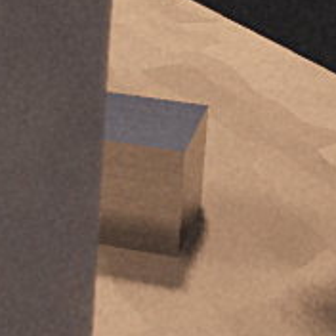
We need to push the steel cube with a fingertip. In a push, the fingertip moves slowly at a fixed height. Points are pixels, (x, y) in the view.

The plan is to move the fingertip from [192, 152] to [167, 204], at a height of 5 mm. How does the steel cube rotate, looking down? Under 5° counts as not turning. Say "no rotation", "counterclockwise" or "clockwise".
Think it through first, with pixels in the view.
In the view, it goes mostly down.
The center of mass is at [138, 170]. Projected to the push's height, it's at [137, 209].
The push's line passes right of the center of mass.
Pushing down, right of the center of mass, turns it clockwise.
Answer: clockwise
